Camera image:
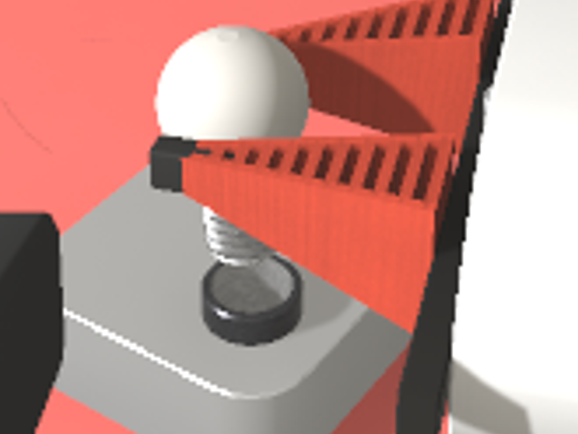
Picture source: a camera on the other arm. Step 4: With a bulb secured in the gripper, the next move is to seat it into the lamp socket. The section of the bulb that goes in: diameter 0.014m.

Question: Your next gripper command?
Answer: Swing the bulb's upper end 3 degrees right and 4 degrees closer to the camera, pivoting on its leading end. Move the bulb 1.2 mm right and 4.7 mm farther from the camera. Then slide it straight in.
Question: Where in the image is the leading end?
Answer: (245, 243)
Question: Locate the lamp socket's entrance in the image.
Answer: (252, 284)
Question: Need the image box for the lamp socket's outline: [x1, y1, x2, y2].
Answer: [211, 256, 292, 312]
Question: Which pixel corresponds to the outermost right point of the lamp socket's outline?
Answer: (292, 282)
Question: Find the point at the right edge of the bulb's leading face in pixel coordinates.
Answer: (282, 241)
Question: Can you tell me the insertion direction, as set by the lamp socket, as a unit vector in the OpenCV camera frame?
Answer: [-0.04, 0.86, 0.51]
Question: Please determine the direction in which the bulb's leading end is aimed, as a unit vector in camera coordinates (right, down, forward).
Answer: [0.03, 0.89, 0.46]
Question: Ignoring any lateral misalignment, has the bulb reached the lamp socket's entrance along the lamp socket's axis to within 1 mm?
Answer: No
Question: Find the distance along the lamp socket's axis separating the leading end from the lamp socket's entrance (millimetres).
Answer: 13.9 mm
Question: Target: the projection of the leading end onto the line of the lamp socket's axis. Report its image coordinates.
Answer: (251, 226)
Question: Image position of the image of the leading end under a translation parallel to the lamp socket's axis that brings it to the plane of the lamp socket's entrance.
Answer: (245, 302)
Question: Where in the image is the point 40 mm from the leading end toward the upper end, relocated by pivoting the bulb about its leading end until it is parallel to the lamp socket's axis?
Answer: (243, 59)
